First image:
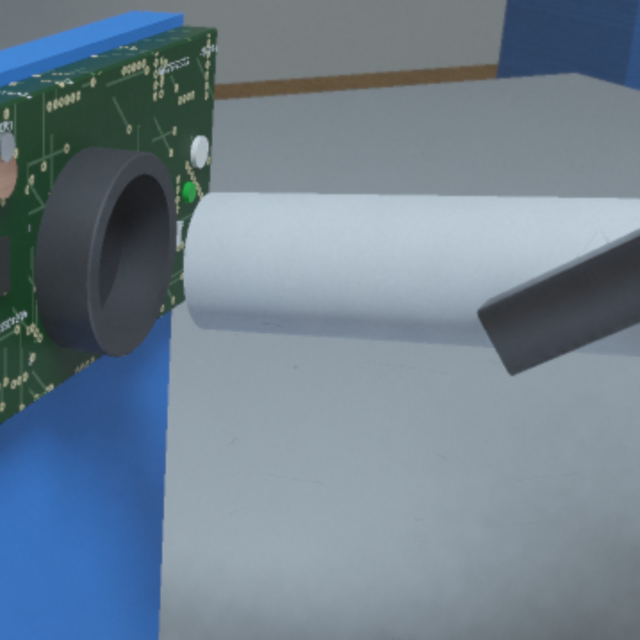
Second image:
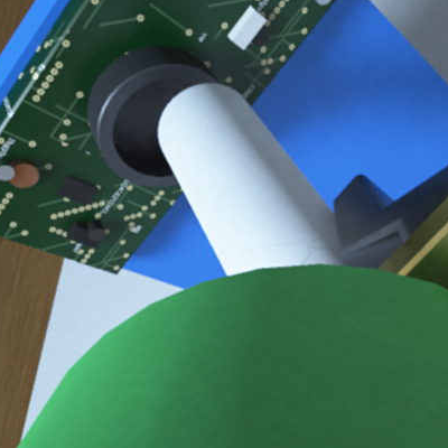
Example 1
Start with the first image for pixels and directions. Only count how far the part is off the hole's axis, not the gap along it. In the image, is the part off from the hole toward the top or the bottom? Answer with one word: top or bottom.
top

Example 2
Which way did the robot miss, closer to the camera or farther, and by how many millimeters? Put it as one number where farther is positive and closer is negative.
+9 mm

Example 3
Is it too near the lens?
No

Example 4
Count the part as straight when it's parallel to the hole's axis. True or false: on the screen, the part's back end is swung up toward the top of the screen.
True

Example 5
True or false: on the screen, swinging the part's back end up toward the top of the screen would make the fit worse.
True
